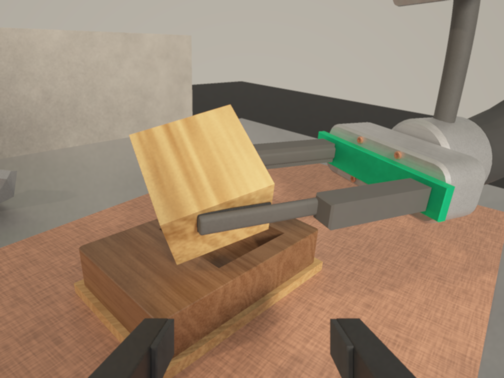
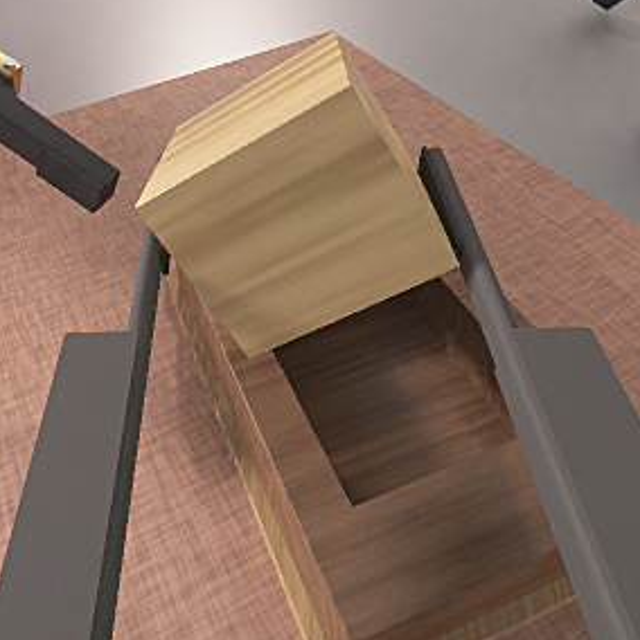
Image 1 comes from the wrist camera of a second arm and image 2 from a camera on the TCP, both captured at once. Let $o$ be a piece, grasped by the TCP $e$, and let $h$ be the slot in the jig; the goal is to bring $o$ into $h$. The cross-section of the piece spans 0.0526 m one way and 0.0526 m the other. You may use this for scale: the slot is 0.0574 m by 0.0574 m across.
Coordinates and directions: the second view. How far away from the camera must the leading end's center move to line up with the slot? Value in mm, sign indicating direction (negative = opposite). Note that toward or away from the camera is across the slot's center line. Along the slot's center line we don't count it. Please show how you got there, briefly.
The second view: leading end at (341, 254), slot at (394, 362)
The first view: leading end at (207, 207), slot at (222, 231)
Let g be the gap along the axis, d the offset away from the second view's camera, and s the offset to the right in the second view
s ≈ -17.1 mm
In the second view it looks 22.9 mm out along the axis: 0.58 g + 0.81 d + 0.07 s = 22.9
In the first view it looks 13.4 mm out along the axis: 0.87 g - 0.06 d + 0.49 s = 13.4
Solving: g = 25.8 mm, d = 11.3 mm
=> -11.3
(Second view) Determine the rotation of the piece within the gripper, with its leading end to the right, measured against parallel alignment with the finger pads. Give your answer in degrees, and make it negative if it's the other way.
31
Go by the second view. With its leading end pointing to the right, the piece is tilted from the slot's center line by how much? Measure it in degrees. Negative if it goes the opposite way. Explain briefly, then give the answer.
Leading end at (341, 254)
30 mm back along its center line: (281, 164)
If it were straight, that would be at (349, 165)
The difference has a component of 70.0 px to the left
At about 4.17 px/mm, that's 70.0 / 4.17 = 16.8 mm
Its back end leans asin(16.8 / 30) = 34° that way, so its leading end points to the right
=> 34
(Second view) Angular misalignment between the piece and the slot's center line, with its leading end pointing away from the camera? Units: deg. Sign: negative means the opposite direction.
-8
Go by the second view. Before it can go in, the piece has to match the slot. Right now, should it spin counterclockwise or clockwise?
counterclockwise
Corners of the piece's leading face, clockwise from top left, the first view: (149, 186), (232, 158), (268, 229), (177, 265)
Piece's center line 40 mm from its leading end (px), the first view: (200, 166)
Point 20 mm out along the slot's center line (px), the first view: (222, 203)
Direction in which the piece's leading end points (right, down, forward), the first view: [-0.02, 0.52, 0.85]
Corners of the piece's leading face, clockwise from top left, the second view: (261, 246), (416, 168), (460, 267), (249, 359)
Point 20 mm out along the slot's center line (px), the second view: (403, 314)
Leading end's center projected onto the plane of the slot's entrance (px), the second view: (335, 317)
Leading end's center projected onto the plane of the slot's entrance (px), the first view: (207, 246)
